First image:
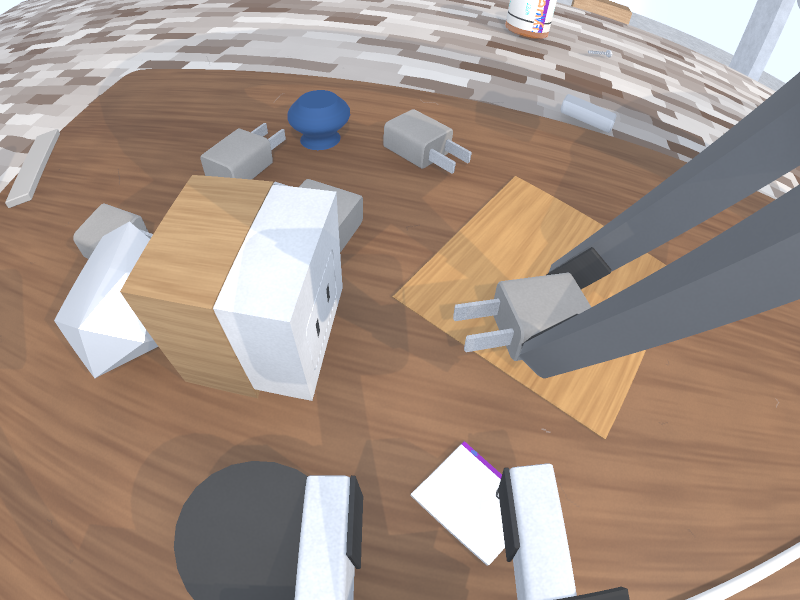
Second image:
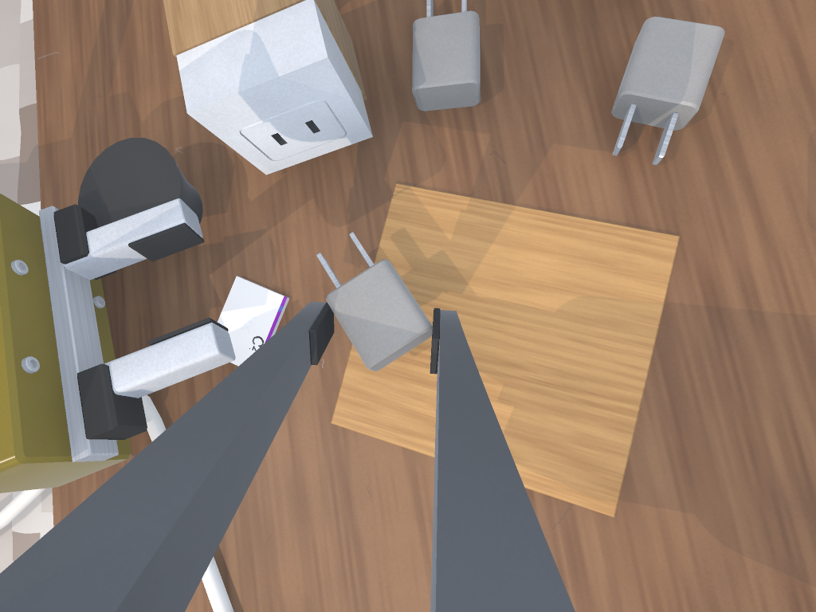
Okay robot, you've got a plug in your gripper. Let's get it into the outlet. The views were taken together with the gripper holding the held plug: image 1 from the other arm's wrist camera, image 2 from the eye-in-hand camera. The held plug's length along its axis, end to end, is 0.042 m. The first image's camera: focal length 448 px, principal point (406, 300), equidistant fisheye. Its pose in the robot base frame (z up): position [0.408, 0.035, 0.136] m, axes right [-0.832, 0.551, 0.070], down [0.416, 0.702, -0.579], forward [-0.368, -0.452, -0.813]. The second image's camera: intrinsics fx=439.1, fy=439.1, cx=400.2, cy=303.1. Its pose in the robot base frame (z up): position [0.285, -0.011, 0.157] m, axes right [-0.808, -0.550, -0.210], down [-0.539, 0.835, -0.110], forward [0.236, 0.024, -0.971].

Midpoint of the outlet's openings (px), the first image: (323, 310)
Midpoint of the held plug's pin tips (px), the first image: (459, 328)
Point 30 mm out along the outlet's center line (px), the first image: (422, 326)
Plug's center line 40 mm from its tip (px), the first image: (572, 310)
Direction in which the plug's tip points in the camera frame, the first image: [-0.98, 0.13, -0.14]
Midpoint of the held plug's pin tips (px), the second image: (336, 246)
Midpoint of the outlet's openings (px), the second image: (296, 133)
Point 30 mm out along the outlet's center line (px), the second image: (314, 214)
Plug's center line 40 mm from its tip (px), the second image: (399, 346)
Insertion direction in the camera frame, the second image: [-0.24, -0.96, 0.16]
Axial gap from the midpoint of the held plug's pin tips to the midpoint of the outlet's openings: 42 mm
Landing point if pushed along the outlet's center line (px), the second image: (310, 135)
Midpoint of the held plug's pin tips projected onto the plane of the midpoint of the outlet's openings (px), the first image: (327, 307)
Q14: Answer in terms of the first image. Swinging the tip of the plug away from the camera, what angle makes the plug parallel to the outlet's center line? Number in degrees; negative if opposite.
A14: 9
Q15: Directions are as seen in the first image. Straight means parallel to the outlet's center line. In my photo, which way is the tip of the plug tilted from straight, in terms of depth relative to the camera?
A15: Toward the camera
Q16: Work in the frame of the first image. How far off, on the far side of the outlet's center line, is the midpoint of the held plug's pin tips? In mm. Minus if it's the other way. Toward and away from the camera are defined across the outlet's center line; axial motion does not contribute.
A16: 5
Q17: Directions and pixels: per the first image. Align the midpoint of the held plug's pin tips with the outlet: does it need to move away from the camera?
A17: No
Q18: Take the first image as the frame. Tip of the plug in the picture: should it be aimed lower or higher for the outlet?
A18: higher
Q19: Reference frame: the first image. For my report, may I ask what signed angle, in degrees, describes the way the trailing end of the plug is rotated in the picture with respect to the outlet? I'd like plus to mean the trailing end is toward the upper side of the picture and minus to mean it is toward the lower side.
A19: +17°
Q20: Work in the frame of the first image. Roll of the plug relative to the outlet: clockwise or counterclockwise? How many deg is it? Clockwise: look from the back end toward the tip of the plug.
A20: Clockwise, 8°
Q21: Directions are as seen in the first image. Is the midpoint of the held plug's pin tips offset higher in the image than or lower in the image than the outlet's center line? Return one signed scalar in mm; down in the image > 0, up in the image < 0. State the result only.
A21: -1
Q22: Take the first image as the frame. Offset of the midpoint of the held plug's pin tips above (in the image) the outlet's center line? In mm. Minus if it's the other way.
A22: 1
